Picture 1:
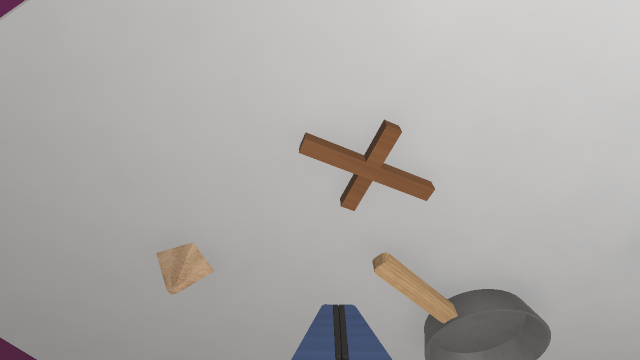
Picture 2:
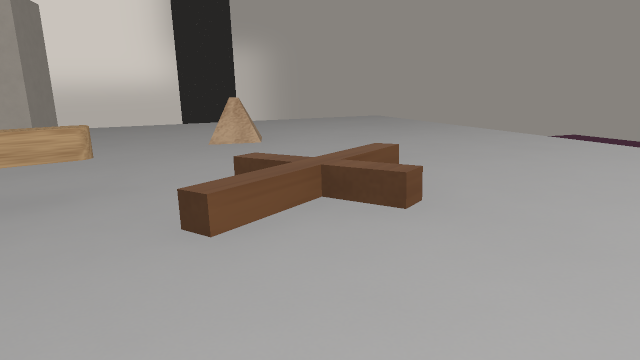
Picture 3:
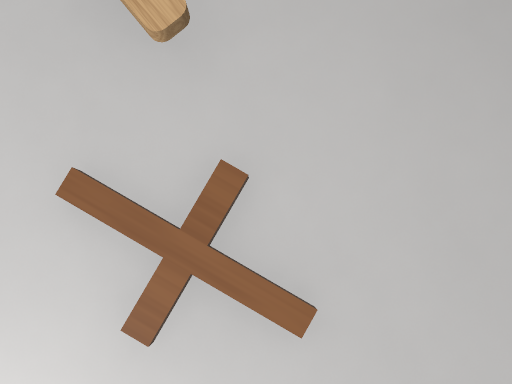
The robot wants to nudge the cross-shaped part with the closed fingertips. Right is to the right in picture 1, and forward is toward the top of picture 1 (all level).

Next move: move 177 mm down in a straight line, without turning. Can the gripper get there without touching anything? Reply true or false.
true
